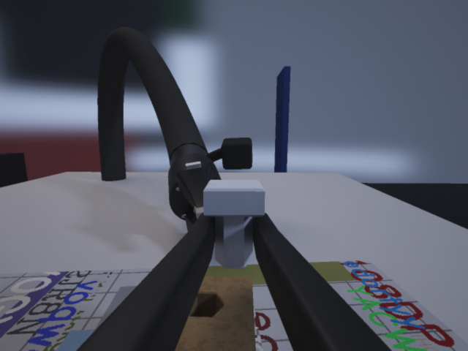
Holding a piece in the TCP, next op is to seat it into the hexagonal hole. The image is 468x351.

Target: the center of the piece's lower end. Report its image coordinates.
(233, 261)

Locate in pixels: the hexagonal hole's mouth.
(204, 303)

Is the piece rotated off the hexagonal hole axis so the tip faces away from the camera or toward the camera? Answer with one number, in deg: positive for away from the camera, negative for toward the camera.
-2

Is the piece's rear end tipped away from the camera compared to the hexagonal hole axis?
yes

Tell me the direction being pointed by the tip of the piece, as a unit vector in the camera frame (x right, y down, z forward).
[0.00, 0.99, 0.14]

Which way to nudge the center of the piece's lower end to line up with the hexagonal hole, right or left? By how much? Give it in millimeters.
left, 13.7 mm

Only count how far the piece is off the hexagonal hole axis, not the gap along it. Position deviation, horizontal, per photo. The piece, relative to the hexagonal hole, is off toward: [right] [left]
Right

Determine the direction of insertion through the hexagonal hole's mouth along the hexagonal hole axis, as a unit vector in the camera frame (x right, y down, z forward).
[0.00, 0.98, 0.17]

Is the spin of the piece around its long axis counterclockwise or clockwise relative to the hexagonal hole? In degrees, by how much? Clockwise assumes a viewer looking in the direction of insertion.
counterclockwise, 2 degrees

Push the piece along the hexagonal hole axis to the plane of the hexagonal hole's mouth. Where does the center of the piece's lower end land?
(233, 291)

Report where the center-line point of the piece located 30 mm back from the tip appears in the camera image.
(234, 198)

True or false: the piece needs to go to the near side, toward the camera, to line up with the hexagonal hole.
True

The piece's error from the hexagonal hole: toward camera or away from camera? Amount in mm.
Away from camera, 8.0 mm.

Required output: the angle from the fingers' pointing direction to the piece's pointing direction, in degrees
92 degrees

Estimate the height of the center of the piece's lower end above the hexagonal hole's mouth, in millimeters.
15.2 mm

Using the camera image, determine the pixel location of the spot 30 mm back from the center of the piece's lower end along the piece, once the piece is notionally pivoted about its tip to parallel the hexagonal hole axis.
(233, 198)

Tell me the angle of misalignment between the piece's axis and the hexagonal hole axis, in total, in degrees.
2 degrees
